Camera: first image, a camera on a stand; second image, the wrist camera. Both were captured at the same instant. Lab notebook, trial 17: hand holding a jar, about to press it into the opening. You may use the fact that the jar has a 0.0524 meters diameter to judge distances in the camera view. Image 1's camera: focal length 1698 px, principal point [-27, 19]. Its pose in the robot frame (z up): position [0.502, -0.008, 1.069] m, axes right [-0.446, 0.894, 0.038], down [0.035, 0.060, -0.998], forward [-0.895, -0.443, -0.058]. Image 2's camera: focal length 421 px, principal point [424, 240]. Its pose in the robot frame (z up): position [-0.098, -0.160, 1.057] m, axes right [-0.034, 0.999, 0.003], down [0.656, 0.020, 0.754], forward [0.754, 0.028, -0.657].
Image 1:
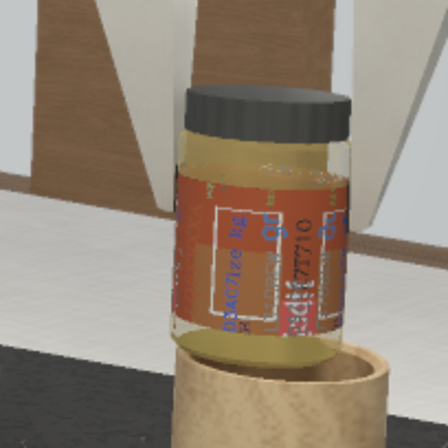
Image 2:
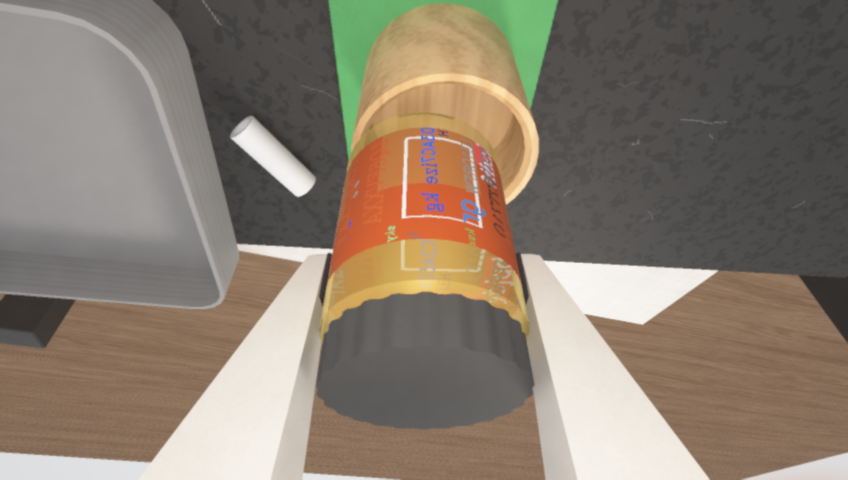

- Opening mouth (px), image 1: [281, 355]
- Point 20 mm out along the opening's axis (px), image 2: [446, 201]
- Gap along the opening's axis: 2.5 mm
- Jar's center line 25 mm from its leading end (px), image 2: [423, 226]
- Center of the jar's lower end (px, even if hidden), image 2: [422, 174]
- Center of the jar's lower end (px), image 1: [255, 346]
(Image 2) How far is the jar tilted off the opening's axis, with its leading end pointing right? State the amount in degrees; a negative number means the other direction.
0
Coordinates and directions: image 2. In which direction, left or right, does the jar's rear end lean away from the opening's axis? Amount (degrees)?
0°
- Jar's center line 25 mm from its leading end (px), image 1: [259, 266]
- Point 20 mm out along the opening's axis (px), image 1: [284, 291]
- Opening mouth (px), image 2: [444, 161]
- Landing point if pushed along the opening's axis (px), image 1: [254, 354]
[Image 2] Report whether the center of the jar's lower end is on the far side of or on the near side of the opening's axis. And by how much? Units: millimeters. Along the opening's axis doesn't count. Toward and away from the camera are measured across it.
3.5 mm to the far side
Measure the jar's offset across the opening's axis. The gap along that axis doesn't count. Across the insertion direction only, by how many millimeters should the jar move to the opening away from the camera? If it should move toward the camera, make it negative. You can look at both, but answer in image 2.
-3.5 mm
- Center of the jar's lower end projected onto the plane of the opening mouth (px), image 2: [422, 170]
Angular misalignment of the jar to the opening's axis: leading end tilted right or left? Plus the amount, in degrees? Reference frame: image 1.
0°
